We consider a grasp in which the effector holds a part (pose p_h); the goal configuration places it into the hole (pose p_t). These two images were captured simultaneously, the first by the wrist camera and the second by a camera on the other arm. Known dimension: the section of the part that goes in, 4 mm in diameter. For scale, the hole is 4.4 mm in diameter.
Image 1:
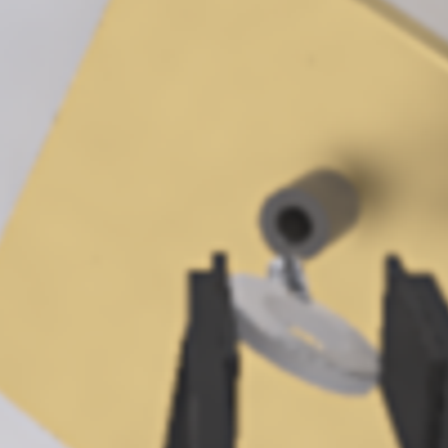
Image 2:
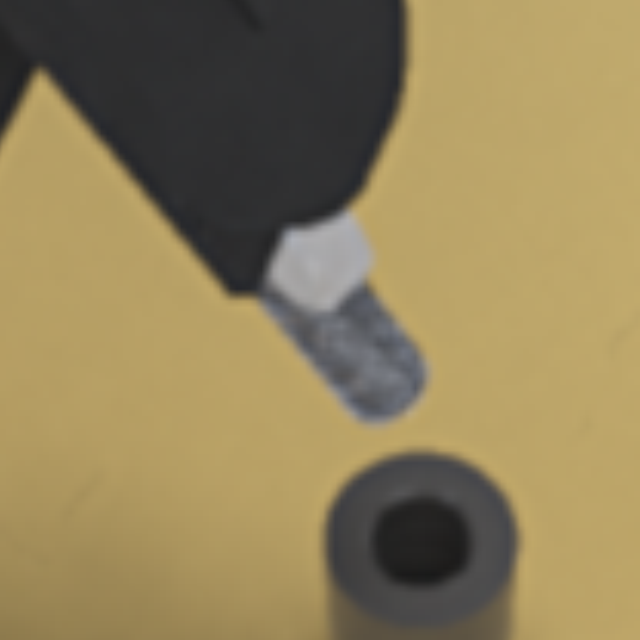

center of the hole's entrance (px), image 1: [293, 225]
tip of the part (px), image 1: [285, 272]
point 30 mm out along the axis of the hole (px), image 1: [156, 314]
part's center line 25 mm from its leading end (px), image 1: [307, 369]
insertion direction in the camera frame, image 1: [0.48, -0.27, 0.84]
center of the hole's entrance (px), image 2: [420, 538]
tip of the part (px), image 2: [390, 388]
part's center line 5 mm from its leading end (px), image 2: [331, 315]
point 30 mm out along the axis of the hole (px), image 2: [425, 139]
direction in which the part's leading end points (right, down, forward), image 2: [0.46, 0.51, 0.72]
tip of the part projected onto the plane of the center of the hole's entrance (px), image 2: [390, 468]
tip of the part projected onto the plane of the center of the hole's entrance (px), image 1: [312, 252]
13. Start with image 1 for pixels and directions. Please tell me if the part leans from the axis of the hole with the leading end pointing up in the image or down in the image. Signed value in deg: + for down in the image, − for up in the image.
0
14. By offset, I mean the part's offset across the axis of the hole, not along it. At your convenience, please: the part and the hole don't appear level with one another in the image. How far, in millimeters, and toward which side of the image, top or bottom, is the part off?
Toward the bottom, 3 mm
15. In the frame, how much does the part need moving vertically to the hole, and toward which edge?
3 mm, toward the top edge
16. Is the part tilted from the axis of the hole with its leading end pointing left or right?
left
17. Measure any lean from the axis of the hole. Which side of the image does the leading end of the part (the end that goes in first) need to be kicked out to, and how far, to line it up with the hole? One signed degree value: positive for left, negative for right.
-30°
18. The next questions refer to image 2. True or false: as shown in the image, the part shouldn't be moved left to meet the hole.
True
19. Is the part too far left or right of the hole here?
left
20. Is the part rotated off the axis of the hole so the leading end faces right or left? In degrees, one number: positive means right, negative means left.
28
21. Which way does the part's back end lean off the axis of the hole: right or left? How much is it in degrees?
left, 28 degrees
